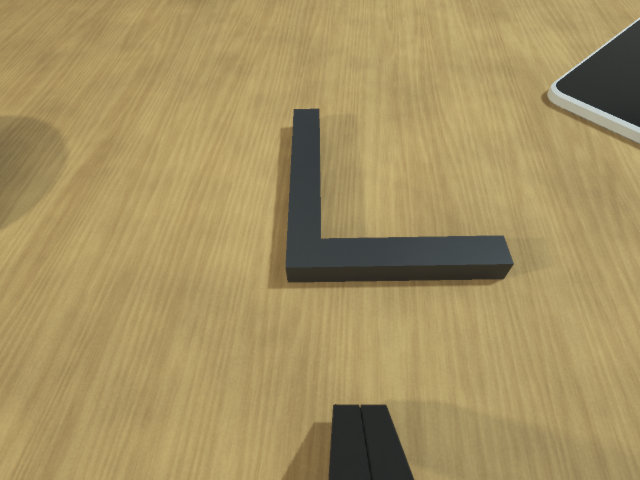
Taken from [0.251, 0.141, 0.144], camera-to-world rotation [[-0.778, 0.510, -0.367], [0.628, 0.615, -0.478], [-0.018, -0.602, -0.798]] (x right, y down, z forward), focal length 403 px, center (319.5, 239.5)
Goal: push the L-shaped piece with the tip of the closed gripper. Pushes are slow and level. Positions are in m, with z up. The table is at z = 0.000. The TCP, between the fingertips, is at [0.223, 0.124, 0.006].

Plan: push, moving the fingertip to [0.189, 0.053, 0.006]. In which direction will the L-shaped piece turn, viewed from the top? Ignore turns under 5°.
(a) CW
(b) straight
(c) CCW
a

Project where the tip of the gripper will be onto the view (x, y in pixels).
[309, 235]

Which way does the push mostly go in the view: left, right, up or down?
up

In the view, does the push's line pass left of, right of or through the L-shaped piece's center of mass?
Left of it
